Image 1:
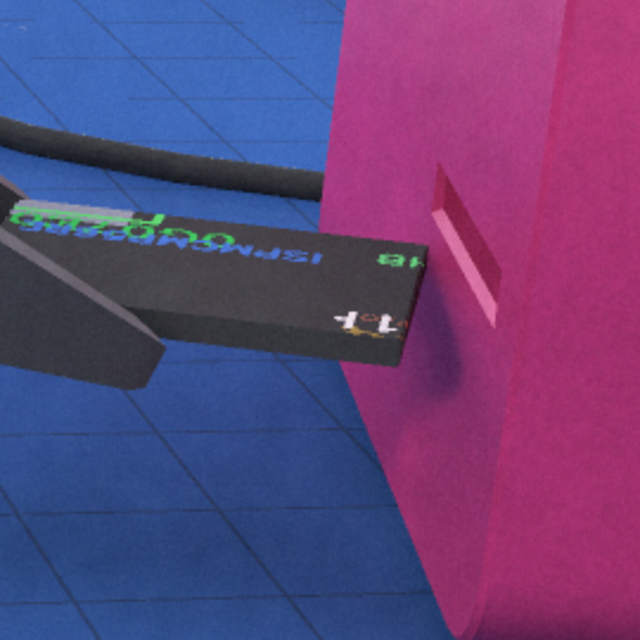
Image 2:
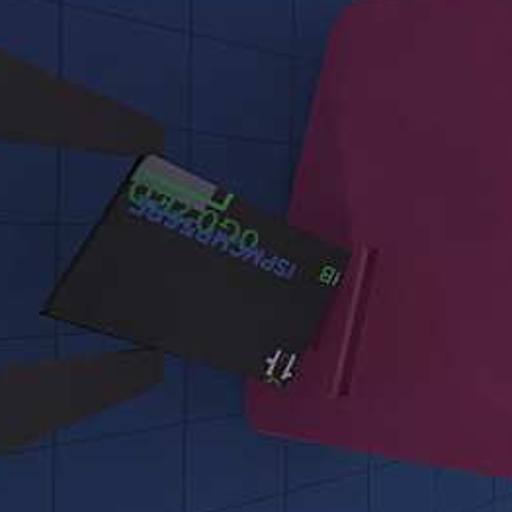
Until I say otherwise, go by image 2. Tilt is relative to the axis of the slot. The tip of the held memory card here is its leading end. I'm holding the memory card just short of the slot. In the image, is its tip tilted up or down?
Down
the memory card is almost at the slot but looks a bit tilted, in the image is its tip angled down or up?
its tip is angled down.
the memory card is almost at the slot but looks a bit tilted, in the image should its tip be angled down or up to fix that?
its tip should be angled up.
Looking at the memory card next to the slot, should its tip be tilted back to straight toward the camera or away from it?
Its tip should be tilted back away from the camera.
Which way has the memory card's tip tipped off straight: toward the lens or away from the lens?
Toward the lens, by 2°.
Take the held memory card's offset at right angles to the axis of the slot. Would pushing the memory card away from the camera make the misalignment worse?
Yes
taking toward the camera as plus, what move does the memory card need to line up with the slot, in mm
+5 mm
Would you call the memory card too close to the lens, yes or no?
No
